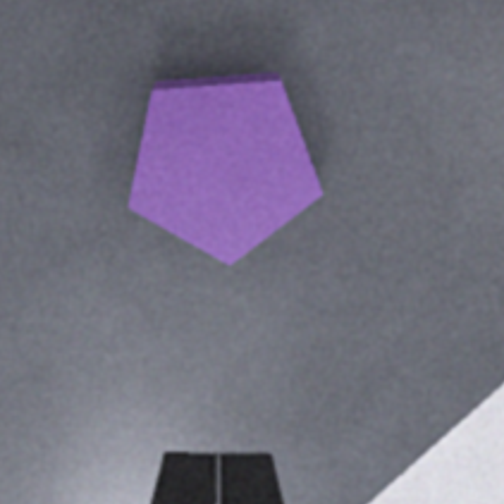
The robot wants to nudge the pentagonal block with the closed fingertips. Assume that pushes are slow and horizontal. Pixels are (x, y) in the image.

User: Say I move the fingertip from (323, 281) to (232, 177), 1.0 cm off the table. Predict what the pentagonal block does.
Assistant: It slides along with almost no turn.
